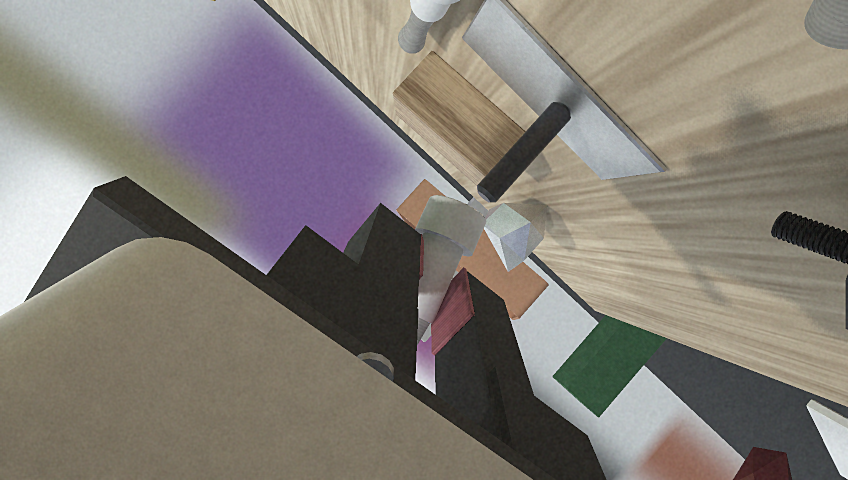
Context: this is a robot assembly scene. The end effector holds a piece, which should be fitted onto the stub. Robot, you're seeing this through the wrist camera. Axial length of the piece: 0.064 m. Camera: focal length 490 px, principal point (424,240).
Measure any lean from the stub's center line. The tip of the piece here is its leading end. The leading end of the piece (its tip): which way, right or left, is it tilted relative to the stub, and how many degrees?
Left, 18°
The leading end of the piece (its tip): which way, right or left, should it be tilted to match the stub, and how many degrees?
Right, 18°
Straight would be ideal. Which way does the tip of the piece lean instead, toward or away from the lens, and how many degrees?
Away from the lens, 8°
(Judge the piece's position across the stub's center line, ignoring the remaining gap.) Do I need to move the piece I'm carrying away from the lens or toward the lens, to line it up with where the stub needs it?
I need to move it away from the lens.
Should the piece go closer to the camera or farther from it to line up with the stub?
Farther
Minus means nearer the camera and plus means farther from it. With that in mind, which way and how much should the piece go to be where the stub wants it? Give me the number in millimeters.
+20.2 mm
